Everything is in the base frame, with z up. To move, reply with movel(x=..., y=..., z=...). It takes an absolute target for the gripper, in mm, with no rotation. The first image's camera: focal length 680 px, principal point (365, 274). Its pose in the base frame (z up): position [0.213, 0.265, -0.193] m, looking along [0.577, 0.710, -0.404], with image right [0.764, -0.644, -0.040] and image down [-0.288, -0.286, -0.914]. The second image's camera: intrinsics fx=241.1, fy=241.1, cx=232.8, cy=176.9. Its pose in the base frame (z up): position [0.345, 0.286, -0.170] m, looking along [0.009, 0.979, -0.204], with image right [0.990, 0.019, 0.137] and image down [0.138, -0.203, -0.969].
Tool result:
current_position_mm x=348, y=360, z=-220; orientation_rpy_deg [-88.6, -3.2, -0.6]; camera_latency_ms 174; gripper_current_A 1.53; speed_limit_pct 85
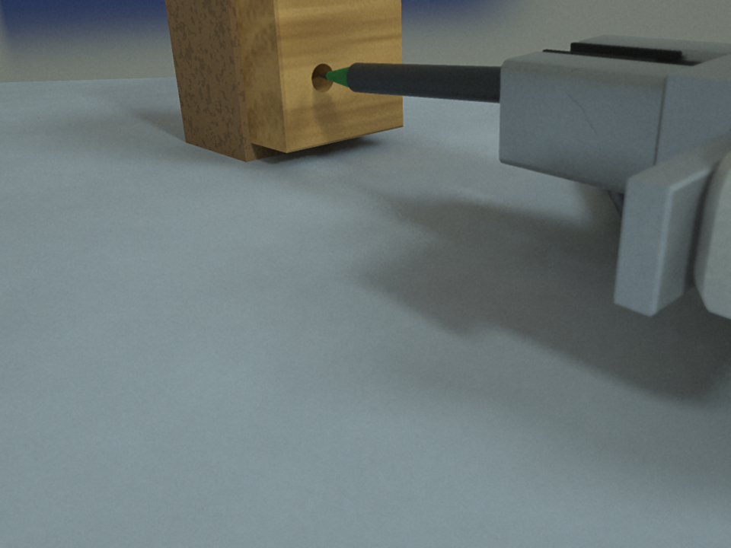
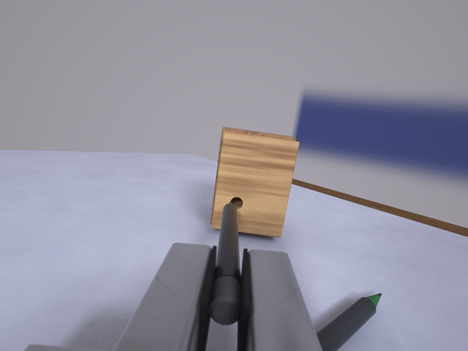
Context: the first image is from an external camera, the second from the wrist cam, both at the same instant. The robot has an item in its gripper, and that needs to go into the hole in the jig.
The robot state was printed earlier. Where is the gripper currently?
x=348, y=360, z=-220
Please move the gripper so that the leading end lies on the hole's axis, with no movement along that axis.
movel(x=353, y=360, z=-222)
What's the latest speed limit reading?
85%
